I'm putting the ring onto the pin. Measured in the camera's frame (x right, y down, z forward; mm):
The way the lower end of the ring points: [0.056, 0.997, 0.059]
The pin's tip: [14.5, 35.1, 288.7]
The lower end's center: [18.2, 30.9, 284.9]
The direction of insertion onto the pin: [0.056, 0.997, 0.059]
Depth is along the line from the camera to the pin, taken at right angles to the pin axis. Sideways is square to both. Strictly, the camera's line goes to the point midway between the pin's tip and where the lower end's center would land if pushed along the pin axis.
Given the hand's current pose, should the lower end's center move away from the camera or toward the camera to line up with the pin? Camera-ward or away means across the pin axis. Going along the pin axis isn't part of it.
away
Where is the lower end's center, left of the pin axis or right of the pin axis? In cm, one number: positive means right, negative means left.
0.41
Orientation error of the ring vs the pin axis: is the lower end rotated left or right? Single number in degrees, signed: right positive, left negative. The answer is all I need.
0
